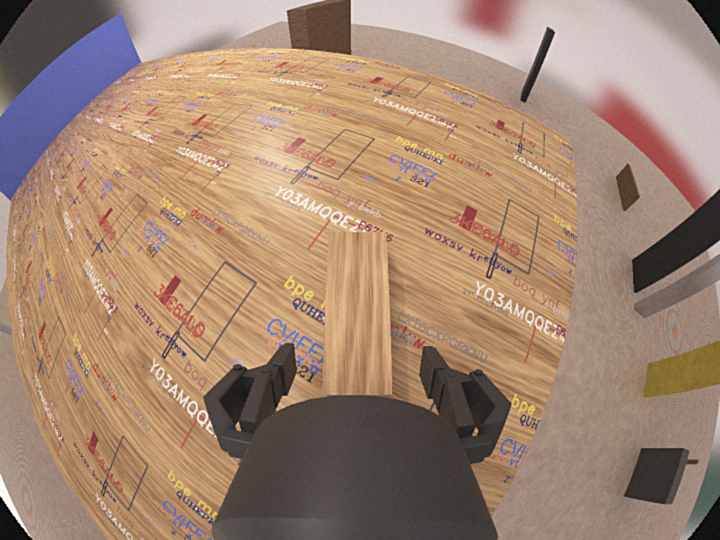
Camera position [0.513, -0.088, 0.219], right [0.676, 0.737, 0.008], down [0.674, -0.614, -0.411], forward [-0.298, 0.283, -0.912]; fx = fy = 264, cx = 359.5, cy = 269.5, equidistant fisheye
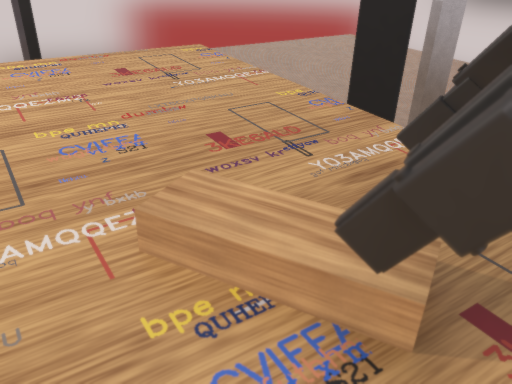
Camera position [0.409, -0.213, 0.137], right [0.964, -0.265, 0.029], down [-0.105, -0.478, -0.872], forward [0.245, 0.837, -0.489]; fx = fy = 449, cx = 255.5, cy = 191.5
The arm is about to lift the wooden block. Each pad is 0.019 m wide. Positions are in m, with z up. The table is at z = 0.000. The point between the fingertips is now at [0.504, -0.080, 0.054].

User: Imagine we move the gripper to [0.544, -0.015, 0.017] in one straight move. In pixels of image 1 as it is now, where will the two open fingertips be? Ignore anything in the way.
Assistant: [405, 345] and [495, 341]

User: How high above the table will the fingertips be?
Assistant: 0.017 m

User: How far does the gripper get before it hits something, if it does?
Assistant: About 0.054 m

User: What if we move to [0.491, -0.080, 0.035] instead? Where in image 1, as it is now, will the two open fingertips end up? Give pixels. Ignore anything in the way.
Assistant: [291, 347] and [402, 350]

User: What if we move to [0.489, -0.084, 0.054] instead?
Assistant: [277, 345] and [400, 349]

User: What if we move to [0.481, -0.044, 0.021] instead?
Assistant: [322, 311] and [421, 312]

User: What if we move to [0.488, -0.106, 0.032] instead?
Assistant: [262, 366] and [371, 373]

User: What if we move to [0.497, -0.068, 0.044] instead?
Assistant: [305, 341] and [422, 343]

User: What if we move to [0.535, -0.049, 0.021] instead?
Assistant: [364, 366] and [464, 363]
